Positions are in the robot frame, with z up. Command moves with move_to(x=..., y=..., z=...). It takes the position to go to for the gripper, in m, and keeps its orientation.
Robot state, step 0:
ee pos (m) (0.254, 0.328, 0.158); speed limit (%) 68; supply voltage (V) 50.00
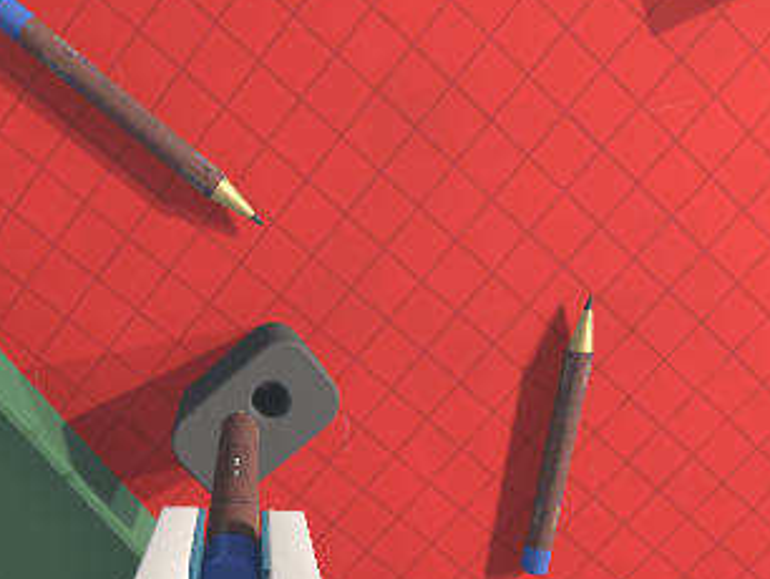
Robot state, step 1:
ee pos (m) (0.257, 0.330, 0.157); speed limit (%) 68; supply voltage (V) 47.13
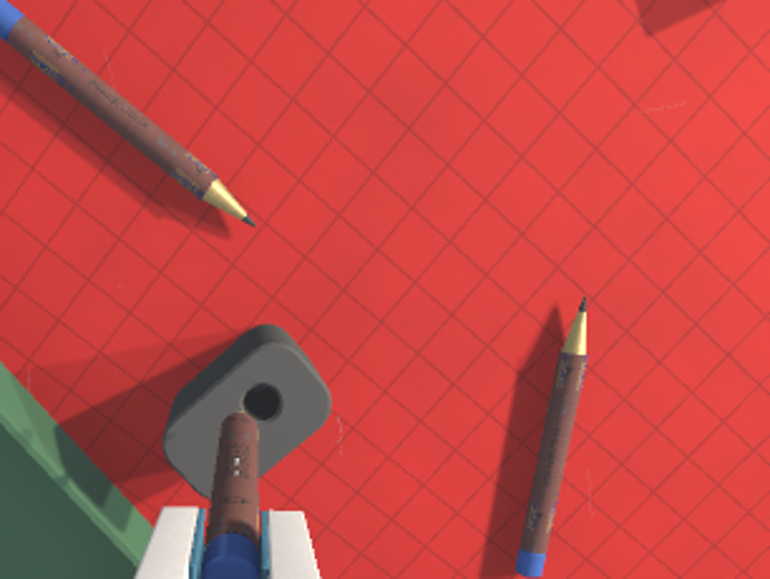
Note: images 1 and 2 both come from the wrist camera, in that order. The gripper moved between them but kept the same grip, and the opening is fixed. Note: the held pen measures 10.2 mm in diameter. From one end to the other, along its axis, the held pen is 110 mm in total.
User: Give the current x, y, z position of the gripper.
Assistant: (0.257, 0.330, 0.157)
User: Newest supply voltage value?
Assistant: 47.13 V
